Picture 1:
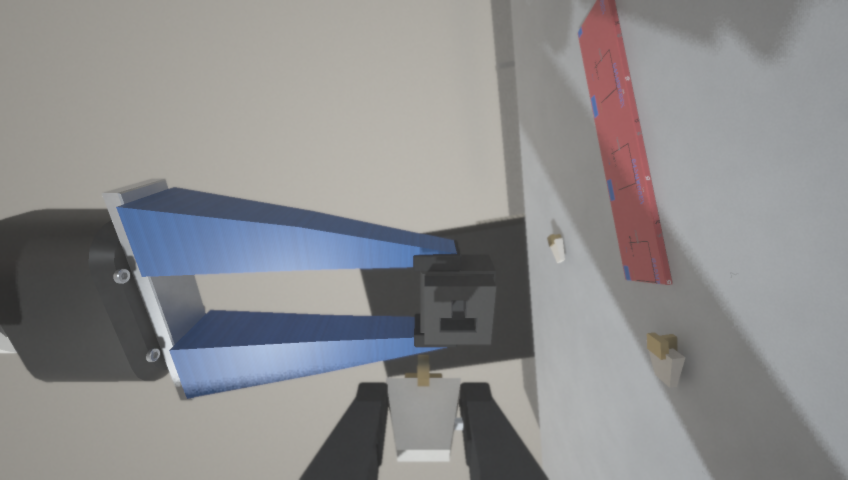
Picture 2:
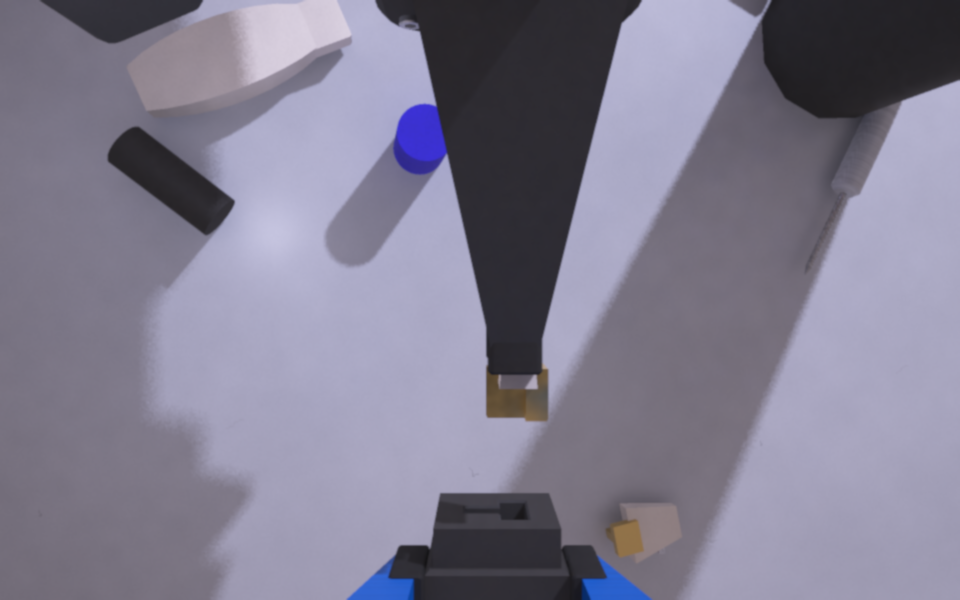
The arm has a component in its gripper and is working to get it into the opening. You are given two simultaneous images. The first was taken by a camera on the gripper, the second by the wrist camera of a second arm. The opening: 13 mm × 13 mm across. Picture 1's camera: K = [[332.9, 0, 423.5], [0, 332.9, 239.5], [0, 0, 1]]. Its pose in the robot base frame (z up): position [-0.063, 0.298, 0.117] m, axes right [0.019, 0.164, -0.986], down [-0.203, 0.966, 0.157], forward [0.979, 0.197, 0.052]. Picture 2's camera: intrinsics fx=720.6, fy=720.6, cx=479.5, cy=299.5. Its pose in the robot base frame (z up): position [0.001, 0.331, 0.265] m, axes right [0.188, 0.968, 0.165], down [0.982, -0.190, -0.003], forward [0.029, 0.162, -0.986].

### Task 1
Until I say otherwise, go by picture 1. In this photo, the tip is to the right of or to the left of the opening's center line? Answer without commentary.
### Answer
Left

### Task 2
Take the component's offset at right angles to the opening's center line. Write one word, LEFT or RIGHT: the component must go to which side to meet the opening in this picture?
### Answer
RIGHT

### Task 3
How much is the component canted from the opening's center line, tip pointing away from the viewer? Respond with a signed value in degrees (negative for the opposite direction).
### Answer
0

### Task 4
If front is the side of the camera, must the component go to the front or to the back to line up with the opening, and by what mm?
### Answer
To the front, 2 mm.

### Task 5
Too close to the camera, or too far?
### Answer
Too far.

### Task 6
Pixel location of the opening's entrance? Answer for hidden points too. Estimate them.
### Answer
(458, 316)

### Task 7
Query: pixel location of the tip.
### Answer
(423, 369)

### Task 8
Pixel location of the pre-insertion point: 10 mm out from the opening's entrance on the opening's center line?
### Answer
(461, 334)

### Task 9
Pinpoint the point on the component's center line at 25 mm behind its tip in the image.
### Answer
(423, 447)

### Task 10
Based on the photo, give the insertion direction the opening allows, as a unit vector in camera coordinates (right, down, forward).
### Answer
[0.00, -0.38, 0.92]

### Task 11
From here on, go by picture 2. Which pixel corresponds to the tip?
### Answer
(515, 416)

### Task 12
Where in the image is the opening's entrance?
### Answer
(495, 509)

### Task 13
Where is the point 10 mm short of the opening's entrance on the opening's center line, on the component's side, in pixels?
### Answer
(495, 462)

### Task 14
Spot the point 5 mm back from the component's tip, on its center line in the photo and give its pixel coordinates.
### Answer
(515, 390)

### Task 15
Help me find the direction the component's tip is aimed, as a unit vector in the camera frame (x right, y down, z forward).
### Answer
[0.00, 1.00, 0.01]

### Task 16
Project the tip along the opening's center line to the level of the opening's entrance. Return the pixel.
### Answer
(515, 529)

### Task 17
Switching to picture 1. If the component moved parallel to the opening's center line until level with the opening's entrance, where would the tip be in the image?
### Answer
(423, 324)

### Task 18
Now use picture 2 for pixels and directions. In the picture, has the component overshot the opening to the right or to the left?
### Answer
It has overshot to the right.

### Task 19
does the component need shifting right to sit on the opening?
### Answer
no
